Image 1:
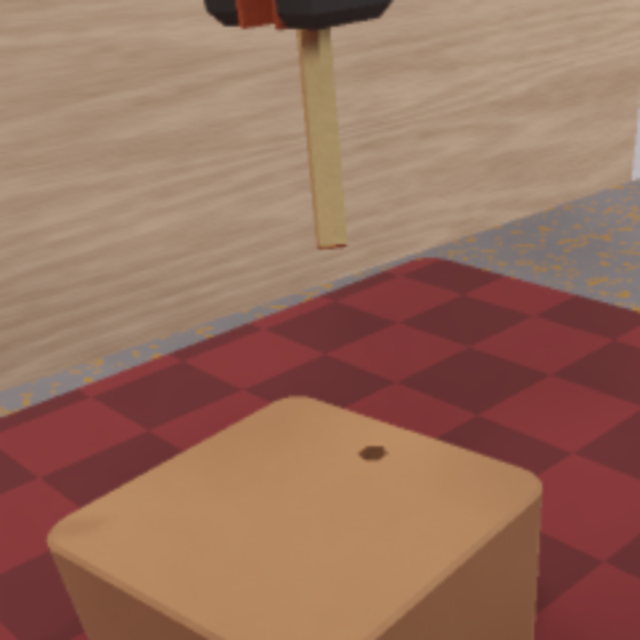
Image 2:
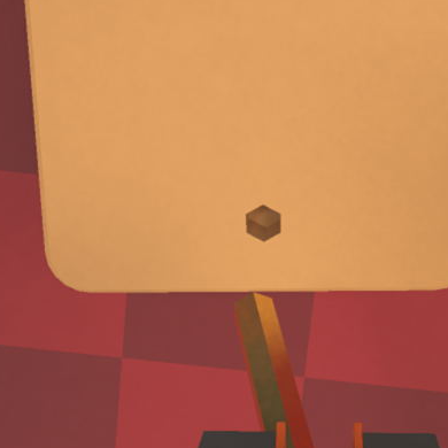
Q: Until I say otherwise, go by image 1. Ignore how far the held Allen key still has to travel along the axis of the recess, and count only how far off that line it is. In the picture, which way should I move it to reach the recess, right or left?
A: right

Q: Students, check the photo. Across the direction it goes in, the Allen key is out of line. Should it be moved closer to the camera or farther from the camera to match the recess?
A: Farther

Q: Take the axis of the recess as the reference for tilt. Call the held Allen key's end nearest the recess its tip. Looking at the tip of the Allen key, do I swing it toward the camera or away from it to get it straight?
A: Away

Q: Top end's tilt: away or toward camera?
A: away

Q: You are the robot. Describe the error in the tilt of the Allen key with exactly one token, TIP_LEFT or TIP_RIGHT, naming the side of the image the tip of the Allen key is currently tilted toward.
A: TIP_LEFT
